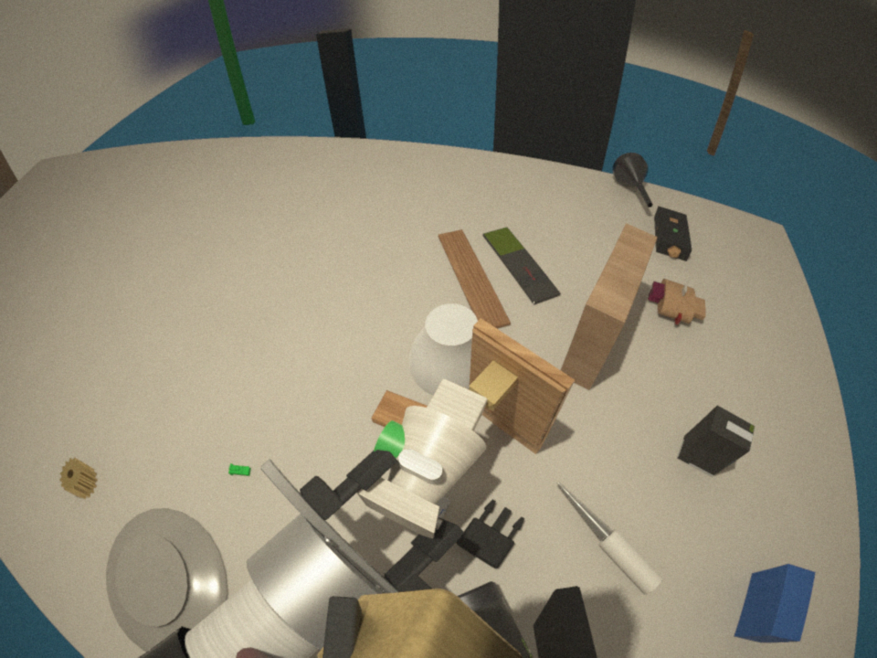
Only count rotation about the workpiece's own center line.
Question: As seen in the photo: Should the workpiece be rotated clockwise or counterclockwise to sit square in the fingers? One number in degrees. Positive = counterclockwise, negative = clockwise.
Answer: -29.9
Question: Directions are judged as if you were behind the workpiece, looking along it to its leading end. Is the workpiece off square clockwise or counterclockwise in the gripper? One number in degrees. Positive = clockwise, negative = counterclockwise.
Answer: -29.9
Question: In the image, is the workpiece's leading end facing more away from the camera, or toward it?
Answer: away
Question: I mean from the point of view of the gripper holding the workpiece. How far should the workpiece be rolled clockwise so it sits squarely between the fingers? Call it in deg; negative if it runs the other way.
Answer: 29.9
